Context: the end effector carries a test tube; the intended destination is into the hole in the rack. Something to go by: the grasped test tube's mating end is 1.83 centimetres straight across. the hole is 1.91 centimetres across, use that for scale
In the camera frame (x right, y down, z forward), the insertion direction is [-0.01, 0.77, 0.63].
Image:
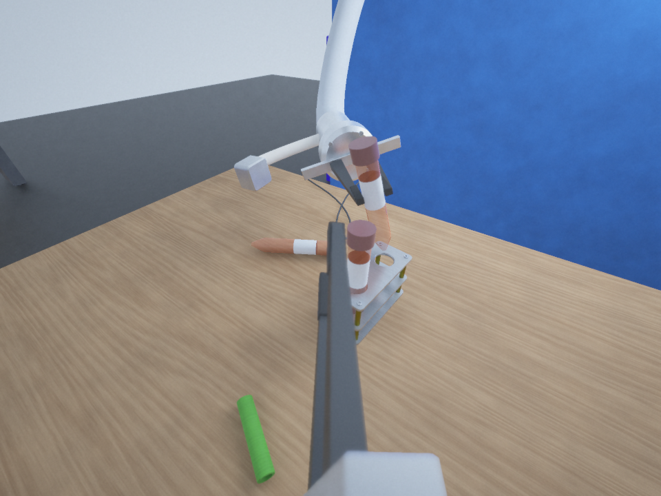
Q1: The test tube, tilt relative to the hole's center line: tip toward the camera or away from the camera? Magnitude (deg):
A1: 7° away

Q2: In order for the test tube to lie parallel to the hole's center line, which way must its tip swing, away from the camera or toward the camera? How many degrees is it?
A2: 7° toward

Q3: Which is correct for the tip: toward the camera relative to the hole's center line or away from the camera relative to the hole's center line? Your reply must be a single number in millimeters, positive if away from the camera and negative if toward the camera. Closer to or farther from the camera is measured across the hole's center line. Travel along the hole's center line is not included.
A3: 12

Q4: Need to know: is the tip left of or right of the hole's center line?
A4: Left

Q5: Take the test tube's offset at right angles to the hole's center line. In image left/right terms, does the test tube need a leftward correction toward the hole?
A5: No

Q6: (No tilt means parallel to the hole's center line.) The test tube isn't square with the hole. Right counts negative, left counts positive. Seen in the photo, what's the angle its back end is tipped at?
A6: 15°

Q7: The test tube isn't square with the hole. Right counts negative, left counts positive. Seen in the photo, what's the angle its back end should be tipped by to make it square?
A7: -15°

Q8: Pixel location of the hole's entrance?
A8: (384, 259)

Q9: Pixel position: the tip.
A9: (384, 249)

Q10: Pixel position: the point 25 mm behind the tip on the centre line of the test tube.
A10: (380, 230)

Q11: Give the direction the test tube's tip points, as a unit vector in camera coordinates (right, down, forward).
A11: [0.27, 0.72, 0.64]

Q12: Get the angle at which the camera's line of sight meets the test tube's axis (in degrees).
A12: 47

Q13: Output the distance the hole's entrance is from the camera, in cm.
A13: 28.3 cm

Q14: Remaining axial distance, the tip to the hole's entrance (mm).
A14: 3 mm

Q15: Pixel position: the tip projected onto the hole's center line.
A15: (384, 257)

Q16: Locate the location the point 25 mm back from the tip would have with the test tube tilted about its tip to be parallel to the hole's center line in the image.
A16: (387, 229)

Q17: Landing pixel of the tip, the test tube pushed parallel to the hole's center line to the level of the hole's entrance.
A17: (383, 251)
